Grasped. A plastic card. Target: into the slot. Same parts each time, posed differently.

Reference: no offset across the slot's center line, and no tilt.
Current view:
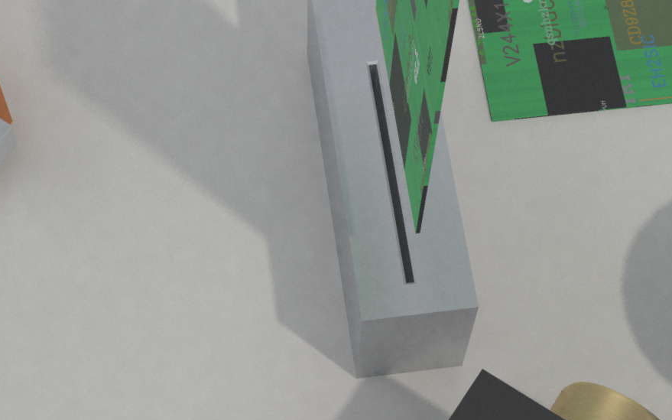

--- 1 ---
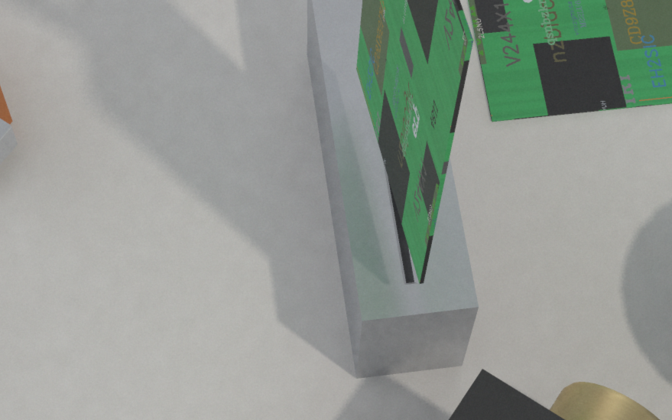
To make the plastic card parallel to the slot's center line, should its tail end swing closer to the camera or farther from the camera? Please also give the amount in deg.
3 degrees closer
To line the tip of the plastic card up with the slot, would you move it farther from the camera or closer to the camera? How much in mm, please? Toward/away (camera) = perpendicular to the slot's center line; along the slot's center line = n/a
7 mm farther
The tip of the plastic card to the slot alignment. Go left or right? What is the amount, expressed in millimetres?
0 mm
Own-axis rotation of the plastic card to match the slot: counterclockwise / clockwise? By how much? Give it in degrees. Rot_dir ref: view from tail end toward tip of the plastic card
6 degrees clockwise
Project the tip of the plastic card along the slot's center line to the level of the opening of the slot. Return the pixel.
(385,195)

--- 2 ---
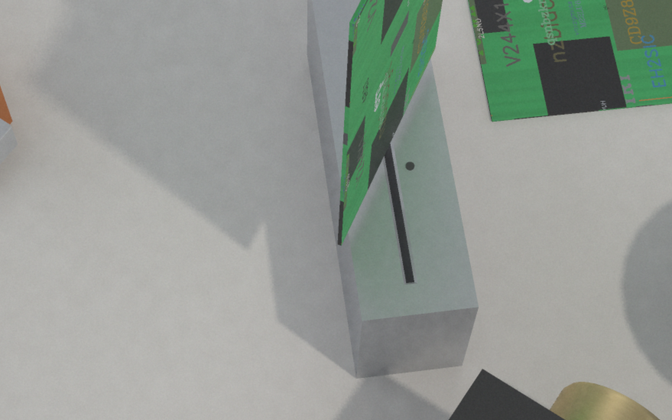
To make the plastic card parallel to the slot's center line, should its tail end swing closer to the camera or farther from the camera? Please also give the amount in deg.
0 degrees
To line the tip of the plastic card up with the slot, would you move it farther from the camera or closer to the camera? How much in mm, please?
4 mm closer
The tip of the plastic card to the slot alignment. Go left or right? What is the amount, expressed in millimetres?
1 mm right
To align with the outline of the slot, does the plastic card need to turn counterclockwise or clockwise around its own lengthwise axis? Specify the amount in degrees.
31 degrees counterclockwise
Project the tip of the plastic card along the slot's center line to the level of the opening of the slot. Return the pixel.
(386,152)

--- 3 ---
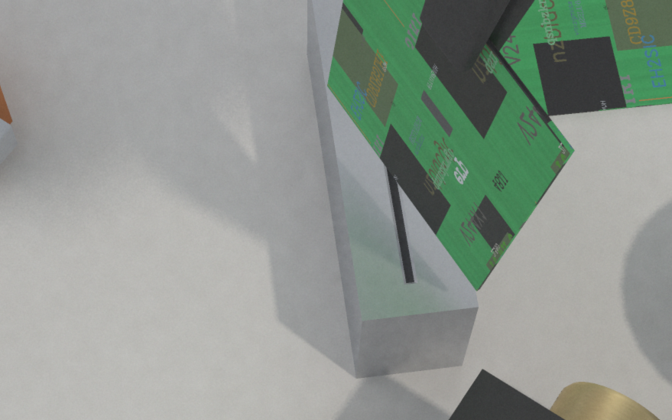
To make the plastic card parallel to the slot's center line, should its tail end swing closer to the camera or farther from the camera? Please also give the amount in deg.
8 degrees farther
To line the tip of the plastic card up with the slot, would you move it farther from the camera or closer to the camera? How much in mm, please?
12 mm farther
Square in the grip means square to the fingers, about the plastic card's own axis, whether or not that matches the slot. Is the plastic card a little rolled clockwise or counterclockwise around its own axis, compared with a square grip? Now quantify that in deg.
1 degree counterclockwise
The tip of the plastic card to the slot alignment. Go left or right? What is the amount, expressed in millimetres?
3 mm left
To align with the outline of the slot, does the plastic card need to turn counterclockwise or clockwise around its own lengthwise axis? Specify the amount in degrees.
27 degrees clockwise
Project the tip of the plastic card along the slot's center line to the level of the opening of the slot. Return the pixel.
(397,217)

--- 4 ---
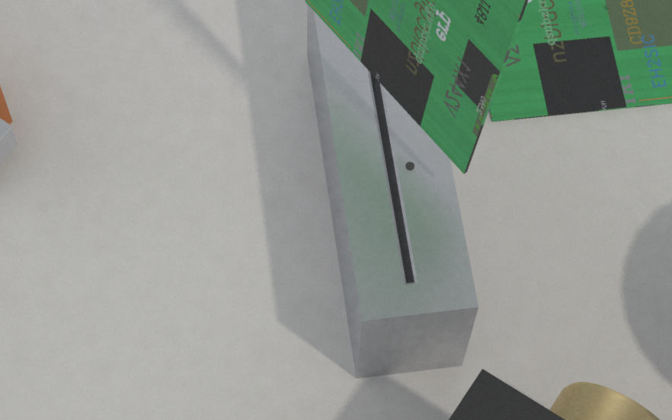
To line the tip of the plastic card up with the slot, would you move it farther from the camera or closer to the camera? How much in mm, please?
14 mm closer
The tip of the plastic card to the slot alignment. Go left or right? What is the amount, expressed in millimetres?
3 mm right
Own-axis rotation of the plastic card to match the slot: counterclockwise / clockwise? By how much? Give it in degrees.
31 degrees clockwise
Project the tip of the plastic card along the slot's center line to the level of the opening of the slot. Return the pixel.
(381,113)

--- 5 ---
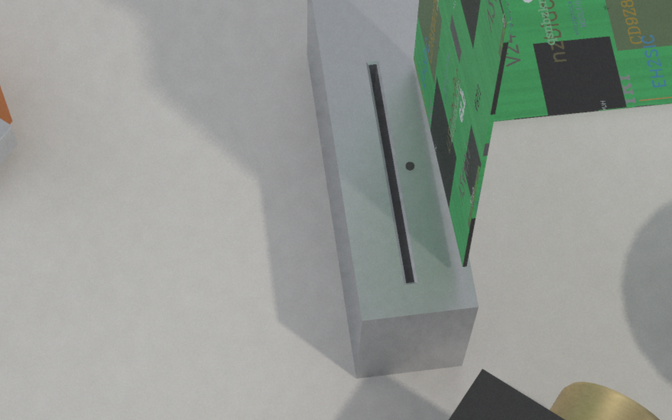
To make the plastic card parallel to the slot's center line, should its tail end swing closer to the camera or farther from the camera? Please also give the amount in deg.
3 degrees closer
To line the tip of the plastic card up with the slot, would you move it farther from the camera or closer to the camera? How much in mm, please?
2 mm closer
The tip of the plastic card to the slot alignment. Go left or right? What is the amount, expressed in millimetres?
10 mm left
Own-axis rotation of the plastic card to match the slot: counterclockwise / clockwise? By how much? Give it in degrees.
2 degrees clockwise
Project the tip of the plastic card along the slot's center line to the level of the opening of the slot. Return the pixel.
(437,166)
